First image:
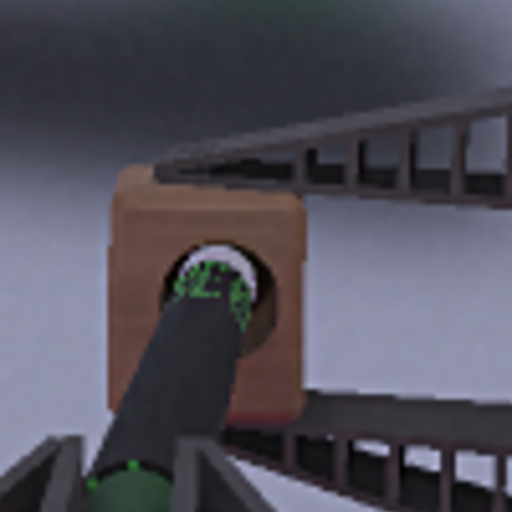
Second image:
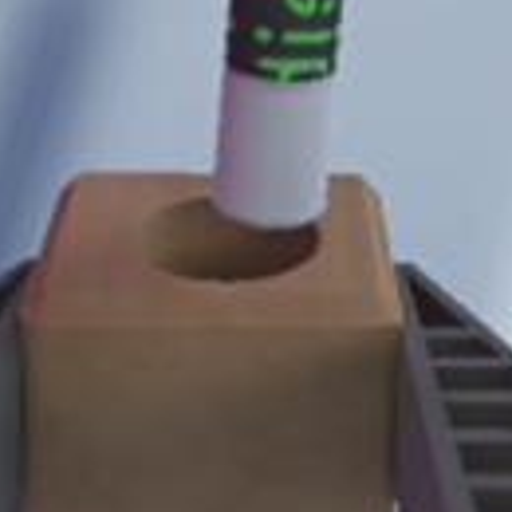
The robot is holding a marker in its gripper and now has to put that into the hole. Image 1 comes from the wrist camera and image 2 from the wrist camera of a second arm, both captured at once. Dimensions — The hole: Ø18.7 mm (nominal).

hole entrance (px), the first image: [219, 302]
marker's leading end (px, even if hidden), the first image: [217, 282]
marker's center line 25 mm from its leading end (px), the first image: [207, 313]
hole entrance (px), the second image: [228, 236]
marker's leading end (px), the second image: [267, 209]
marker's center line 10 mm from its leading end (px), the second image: [275, 113]
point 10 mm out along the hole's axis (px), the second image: [230, 141]
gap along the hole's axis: 3 mm
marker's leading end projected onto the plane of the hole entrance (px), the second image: [266, 235]
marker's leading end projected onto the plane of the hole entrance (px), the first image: [217, 278]

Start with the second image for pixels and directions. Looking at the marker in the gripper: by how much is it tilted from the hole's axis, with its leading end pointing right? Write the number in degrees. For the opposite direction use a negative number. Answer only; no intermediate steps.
-4

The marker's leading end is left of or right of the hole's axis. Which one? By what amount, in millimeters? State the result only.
4 mm right

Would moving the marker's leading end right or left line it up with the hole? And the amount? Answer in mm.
4 mm left

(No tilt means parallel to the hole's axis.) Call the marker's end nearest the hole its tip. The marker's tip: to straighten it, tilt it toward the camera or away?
Away, by 3°.

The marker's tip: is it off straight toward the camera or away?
Toward, by 3°.

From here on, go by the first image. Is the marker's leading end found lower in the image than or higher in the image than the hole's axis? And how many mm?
4 mm higher

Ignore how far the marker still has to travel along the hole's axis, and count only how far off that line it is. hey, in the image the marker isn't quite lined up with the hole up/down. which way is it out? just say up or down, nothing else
up
